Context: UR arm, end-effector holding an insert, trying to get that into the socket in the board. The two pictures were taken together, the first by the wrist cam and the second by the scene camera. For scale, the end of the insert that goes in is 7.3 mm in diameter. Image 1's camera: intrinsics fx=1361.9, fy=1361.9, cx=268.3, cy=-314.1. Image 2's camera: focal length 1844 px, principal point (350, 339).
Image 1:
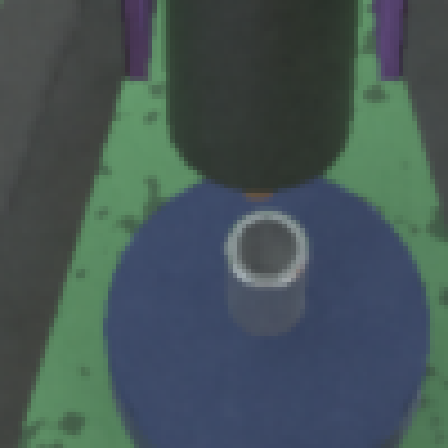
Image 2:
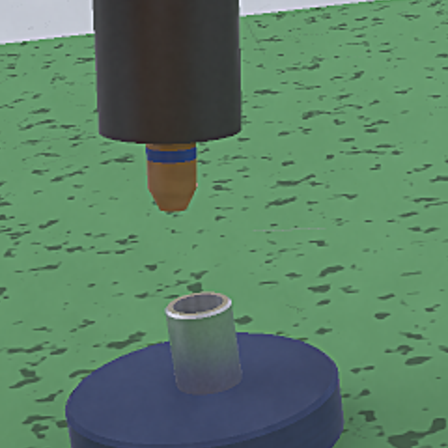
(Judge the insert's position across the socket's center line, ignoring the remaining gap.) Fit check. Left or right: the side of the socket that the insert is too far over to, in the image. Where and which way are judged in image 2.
Left
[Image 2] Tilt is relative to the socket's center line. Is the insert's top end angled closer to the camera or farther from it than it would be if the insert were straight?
It's angled farther from the camera.
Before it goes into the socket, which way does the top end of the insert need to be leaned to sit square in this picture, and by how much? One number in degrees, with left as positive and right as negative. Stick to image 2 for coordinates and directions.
6°
